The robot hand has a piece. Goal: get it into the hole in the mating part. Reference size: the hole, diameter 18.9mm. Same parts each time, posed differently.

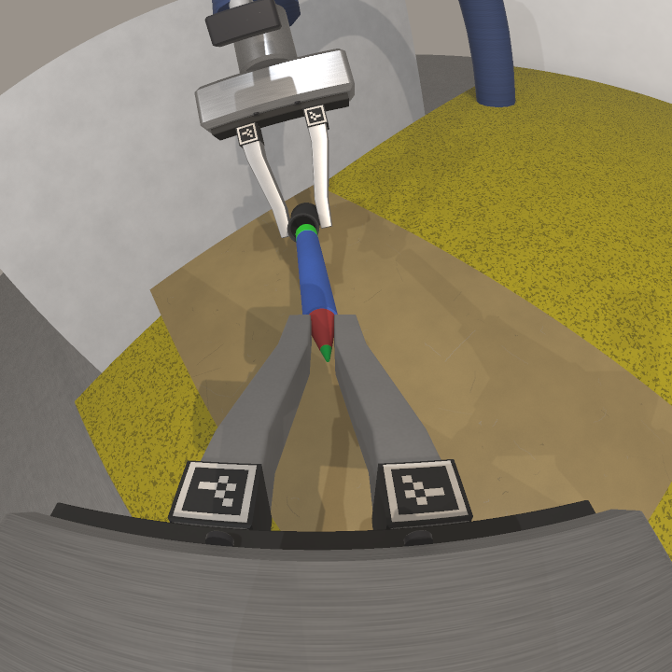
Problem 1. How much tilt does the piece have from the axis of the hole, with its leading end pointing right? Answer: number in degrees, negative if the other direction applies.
-6

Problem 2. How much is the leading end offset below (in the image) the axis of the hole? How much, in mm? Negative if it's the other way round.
0

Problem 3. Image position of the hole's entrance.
(303, 228)

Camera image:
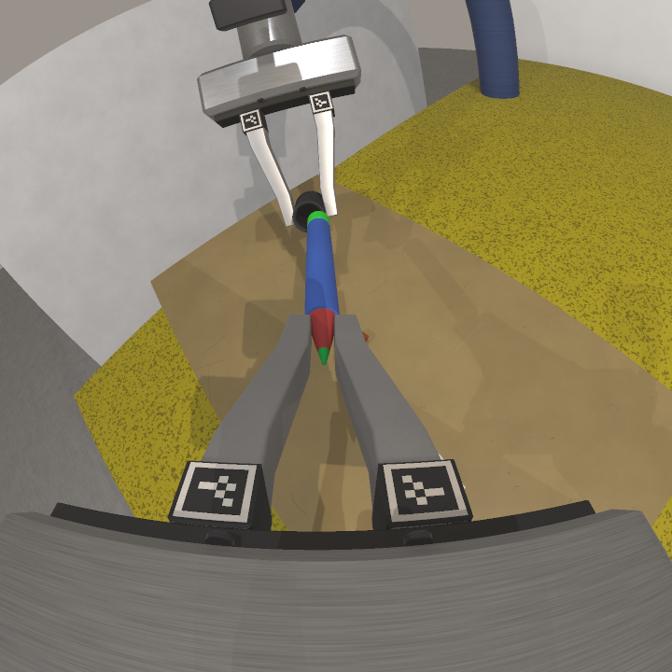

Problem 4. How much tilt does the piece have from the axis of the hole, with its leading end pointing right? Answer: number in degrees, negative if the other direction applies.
-2

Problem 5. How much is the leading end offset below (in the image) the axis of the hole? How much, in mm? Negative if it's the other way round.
0

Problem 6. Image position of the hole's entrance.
(308, 217)

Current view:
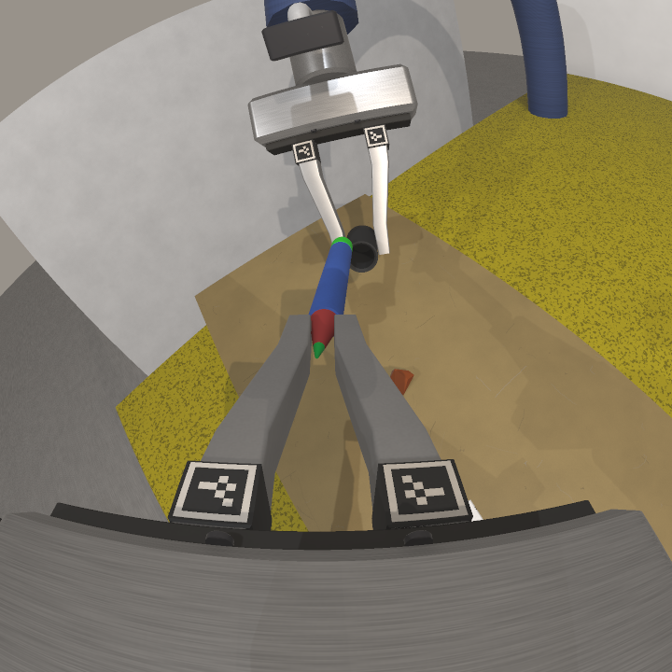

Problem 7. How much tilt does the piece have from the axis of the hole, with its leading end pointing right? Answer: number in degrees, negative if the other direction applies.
0

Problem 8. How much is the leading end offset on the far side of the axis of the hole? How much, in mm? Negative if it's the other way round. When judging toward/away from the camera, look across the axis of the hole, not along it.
-6

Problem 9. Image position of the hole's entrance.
(361, 257)

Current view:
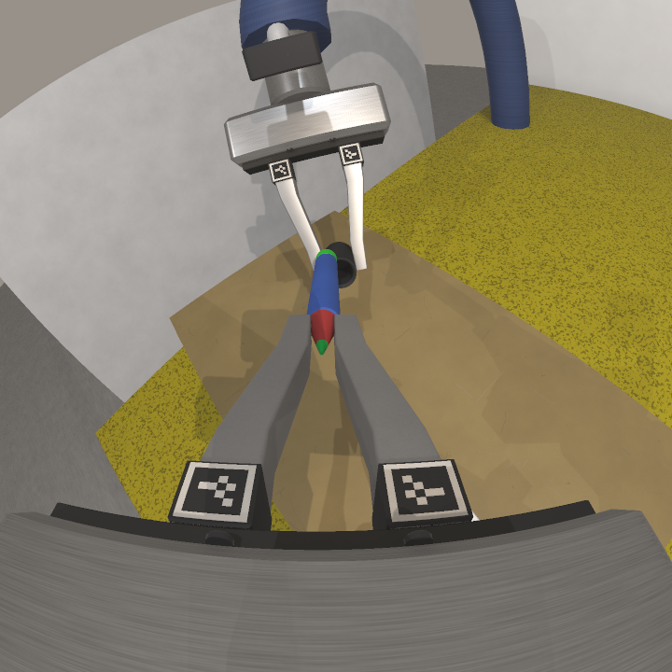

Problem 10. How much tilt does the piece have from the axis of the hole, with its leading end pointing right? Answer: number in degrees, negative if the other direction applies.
0

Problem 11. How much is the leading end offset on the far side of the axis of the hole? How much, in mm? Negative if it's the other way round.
-12

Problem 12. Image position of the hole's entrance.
(340, 273)
